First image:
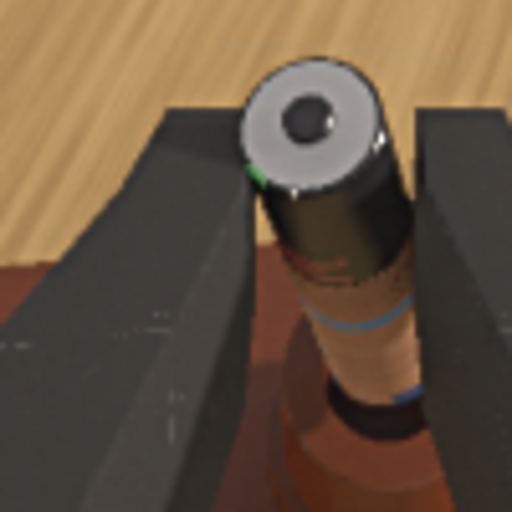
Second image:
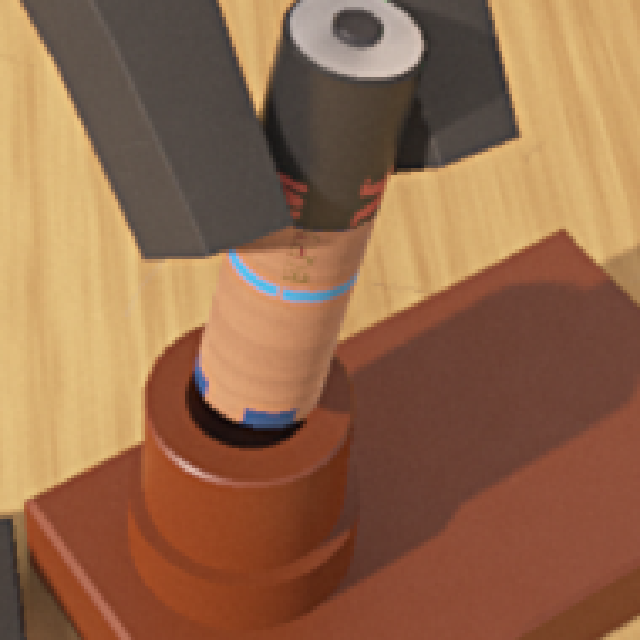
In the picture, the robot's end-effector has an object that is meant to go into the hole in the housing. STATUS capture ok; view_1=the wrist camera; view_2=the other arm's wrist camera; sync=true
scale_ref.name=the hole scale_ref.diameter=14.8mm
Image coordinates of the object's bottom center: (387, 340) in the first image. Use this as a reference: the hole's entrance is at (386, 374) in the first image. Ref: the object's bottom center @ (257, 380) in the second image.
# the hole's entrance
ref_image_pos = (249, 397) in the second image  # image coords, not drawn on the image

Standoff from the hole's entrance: 5 mm
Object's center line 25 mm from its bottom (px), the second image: (302, 221)
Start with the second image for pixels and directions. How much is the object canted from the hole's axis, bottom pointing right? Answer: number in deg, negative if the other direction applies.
-9
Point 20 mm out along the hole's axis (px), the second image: (255, 285)
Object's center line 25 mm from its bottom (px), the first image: (352, 242)
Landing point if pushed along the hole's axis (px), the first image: (386, 359)
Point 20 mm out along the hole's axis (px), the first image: (390, 300)
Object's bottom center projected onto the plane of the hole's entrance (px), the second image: (256, 408)
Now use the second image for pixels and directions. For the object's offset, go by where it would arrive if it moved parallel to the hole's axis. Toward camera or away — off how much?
2 mm toward the camera.
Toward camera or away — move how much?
2 mm away from the camera.
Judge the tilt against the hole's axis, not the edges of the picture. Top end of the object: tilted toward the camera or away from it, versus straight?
Away
